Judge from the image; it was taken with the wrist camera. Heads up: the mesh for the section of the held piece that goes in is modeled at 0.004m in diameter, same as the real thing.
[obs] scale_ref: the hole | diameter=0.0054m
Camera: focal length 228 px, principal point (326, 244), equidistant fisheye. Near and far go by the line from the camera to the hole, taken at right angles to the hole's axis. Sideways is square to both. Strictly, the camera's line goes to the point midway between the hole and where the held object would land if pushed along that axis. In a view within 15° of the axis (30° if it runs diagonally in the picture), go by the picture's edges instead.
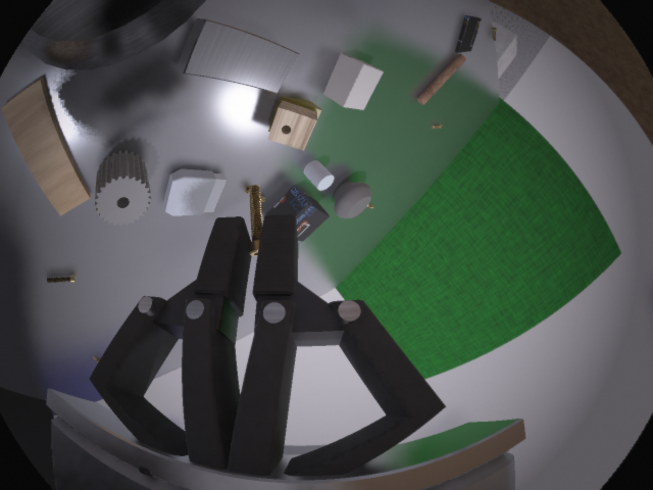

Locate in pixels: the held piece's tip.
(254, 187)

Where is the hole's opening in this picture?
(286, 129)

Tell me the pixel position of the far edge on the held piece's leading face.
(253, 190)

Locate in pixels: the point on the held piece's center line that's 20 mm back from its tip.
(257, 241)

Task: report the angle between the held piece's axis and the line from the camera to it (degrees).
57 degrees

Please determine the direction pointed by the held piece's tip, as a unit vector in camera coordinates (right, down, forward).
[-0.17, -0.94, 0.28]

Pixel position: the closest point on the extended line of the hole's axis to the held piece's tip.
(268, 191)

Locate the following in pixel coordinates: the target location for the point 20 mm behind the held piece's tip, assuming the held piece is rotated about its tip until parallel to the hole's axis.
(242, 228)

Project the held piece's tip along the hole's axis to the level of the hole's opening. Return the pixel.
(277, 126)

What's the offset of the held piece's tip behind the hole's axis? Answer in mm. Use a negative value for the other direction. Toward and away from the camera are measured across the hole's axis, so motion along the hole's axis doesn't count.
0

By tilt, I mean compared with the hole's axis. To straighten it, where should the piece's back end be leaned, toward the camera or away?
It should be leaned toward the camera.

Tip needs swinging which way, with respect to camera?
Away from the camera.

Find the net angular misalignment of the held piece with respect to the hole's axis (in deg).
24 degrees
